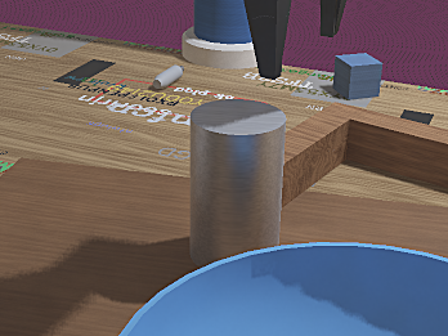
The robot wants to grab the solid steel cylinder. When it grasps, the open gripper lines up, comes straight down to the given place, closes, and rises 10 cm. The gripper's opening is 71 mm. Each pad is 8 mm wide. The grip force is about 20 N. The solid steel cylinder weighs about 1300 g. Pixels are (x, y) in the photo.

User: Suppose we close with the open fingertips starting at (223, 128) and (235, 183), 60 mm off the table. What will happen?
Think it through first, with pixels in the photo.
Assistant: Way in: clear.
The fingers overlap it by 24 mm from their tips.
Width at the pads: 49 mm
Once gripped, the pads press on it about 5° from head-on.
Weight: about 1300 g
Center of mass: (236, 187), 4 mm horizontally from the middle of where it's gripped
The pads can hold that.
Answer: It's held firmly, and lifts cleanly.
